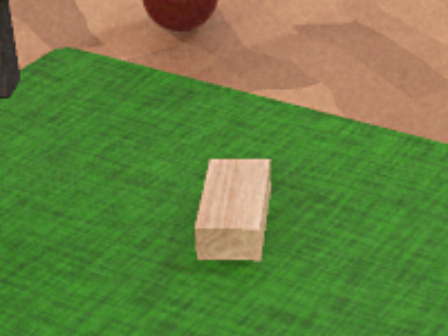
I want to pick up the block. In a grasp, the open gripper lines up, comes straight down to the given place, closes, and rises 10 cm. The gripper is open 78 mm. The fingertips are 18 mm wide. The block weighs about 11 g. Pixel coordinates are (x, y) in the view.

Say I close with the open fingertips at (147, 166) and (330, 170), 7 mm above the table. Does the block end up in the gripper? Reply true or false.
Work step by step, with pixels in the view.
Way in: clear.
The fingers overlap it by 8 mm from their tips.
Width at the pads: 24 mm
Once gripped, the pads press on it head-on.
Weight: about 11 g
Center of mass: (234, 207), 26 mm horizontally from the middle of where it's gripped
The pads can hold that.
Answer: true
